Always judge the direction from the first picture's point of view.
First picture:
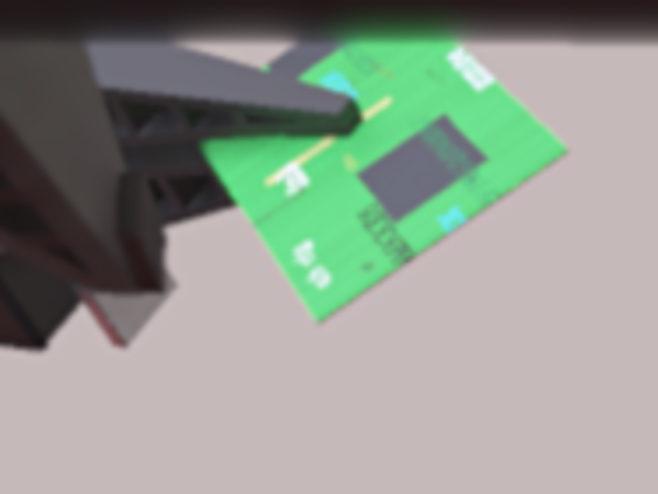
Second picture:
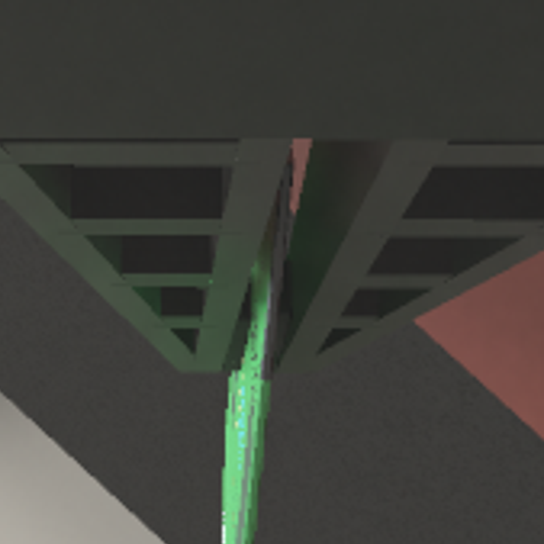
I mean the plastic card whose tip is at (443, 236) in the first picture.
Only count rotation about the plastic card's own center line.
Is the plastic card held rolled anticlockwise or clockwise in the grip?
anticlockwise
